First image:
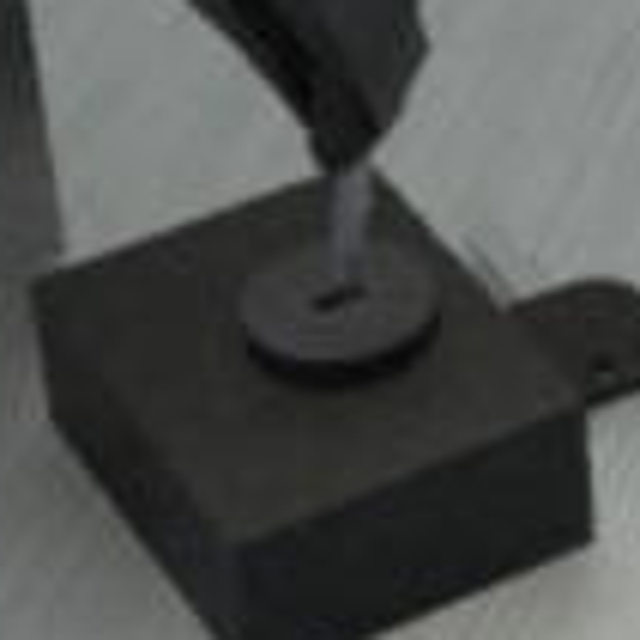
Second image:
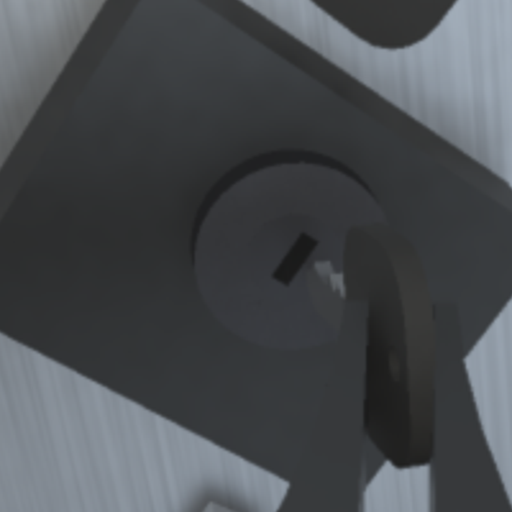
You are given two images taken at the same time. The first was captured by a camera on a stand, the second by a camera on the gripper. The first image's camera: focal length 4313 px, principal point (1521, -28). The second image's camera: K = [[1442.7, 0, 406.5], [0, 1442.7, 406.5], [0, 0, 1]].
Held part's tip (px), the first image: (345, 290)
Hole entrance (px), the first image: (338, 298)
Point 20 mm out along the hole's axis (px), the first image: (326, 185)
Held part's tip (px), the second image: (314, 276)
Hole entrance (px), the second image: (294, 259)
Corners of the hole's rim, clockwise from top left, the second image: (302, 231), (319, 241), (287, 286), (270, 276)
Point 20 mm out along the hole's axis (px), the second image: (317, 320)
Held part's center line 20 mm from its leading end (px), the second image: (352, 312)
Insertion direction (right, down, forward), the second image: [-0.21, -0.46, 0.86]
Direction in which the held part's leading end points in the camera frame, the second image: [-0.29, -0.30, 0.91]
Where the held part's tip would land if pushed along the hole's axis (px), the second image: (310, 267)
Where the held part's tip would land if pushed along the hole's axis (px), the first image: (347, 307)

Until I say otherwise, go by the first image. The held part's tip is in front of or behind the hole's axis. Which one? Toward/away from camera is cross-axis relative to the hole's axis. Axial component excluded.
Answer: In front

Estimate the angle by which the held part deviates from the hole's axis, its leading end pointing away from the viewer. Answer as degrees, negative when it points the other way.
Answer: -6

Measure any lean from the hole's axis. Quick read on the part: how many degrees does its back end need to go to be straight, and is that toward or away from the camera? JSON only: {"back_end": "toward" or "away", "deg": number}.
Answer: {"back_end": "toward", "deg": 6}

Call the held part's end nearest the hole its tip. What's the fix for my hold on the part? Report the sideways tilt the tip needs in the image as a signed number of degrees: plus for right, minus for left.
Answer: 9°

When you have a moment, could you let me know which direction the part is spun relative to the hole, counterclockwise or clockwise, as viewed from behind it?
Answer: Counterclockwise

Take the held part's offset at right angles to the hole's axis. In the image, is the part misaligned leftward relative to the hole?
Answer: No

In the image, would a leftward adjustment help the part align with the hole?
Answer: Yes
